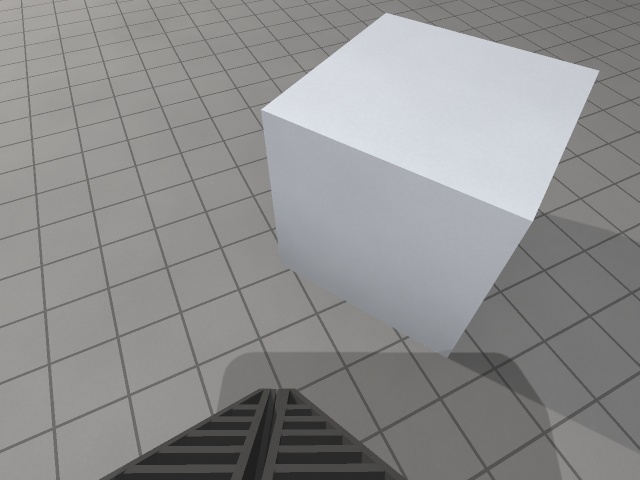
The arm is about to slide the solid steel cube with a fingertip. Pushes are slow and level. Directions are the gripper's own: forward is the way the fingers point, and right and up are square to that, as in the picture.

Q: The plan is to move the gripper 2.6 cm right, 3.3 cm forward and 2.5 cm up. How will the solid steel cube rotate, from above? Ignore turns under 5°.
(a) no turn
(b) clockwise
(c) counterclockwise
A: a
